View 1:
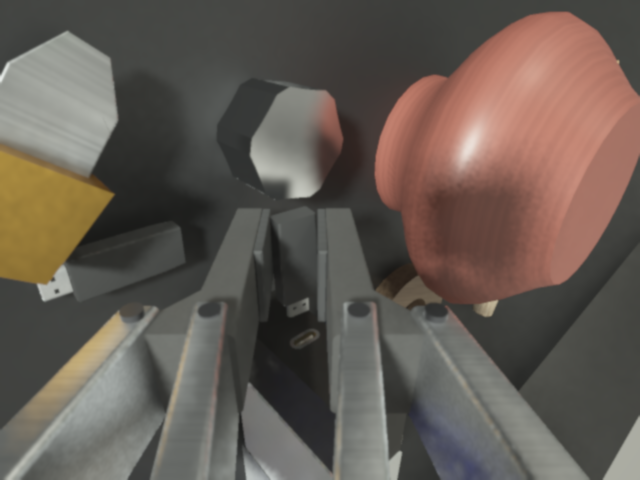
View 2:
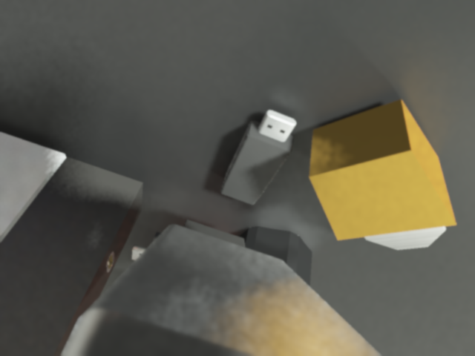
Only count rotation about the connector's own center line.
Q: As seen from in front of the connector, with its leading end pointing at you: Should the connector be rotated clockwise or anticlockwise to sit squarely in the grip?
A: anticlockwise
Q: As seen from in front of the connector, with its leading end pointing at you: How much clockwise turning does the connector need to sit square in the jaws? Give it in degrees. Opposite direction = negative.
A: -31
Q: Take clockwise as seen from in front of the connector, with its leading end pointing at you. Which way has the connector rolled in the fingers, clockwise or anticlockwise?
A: clockwise
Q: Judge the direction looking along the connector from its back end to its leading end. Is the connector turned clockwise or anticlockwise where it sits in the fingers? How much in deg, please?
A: anticlockwise, 31°
